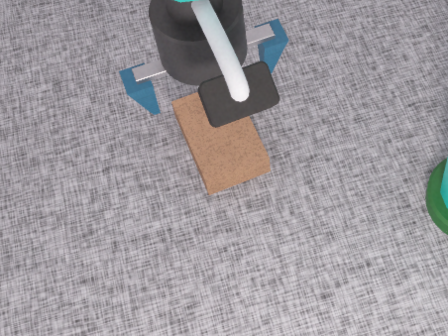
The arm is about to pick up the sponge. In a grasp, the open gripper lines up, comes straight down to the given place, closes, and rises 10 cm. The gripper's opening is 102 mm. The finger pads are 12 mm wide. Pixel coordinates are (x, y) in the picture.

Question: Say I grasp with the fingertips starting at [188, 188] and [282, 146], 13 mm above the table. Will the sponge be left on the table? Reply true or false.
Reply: false
